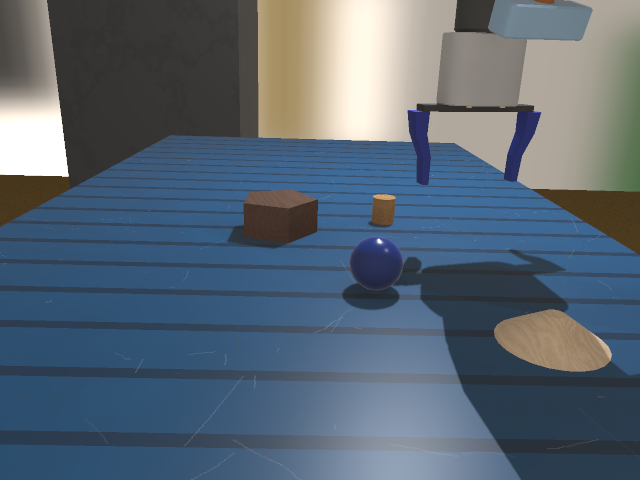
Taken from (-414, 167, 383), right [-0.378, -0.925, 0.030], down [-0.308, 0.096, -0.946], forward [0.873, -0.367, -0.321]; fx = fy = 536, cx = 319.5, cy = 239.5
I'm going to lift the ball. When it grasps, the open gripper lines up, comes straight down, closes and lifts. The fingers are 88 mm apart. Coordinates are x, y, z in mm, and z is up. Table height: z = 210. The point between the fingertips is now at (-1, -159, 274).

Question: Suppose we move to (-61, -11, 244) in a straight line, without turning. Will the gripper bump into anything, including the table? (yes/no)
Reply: no
